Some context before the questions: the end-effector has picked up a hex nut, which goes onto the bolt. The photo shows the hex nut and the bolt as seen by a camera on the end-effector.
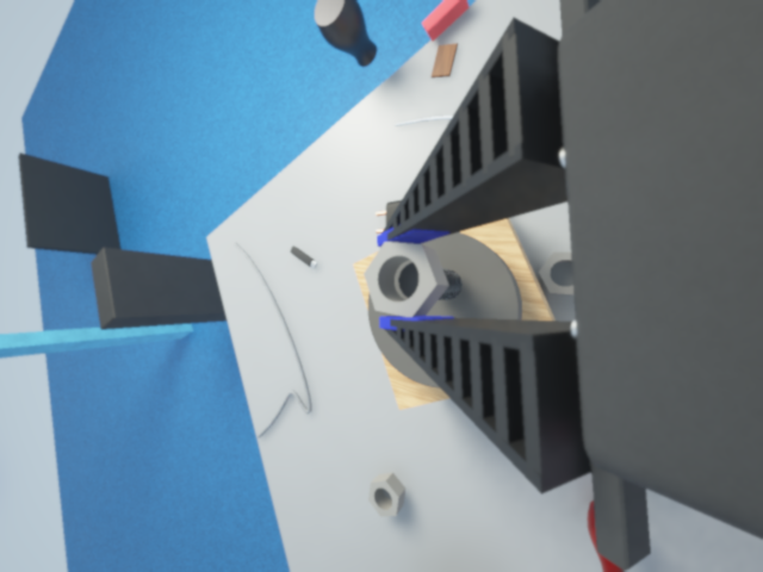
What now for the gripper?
It's lined up and straight, so push it straight on.
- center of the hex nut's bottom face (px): (413, 280)
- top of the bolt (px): (415, 280)
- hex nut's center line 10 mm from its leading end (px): (404, 279)
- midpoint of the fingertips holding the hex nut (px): (393, 281)
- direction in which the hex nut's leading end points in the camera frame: [0.50, 0.03, 0.87]
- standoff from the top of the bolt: 2 mm
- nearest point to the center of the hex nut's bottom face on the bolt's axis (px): (413, 280)
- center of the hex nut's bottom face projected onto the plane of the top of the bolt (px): (414, 280)
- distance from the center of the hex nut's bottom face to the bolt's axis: 0 mm
